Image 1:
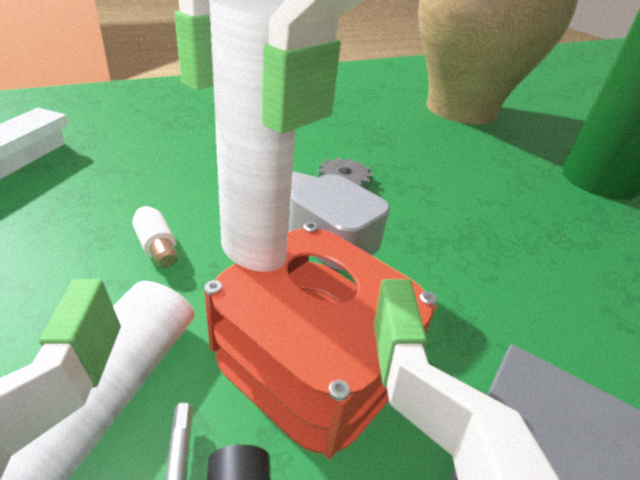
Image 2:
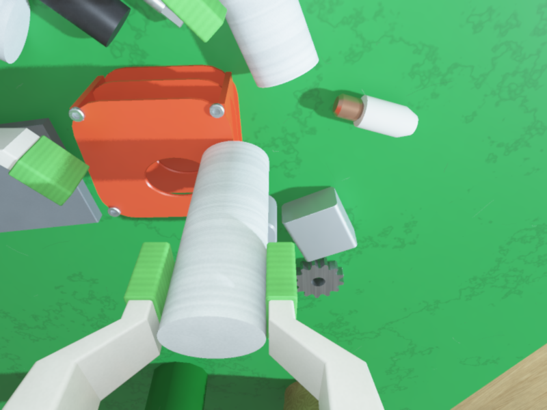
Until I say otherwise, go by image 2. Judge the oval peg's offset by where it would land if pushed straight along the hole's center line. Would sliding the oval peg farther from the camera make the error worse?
No
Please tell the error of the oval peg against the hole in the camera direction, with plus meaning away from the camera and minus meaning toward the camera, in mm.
-19 mm
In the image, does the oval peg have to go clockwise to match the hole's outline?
No.
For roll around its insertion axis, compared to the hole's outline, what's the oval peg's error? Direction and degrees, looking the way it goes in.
Clockwise 2°
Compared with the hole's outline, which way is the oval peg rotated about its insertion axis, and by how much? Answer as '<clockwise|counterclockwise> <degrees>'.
clockwise 2
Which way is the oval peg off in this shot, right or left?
It's off to the right.
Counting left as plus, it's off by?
-25 mm
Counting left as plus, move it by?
25 mm
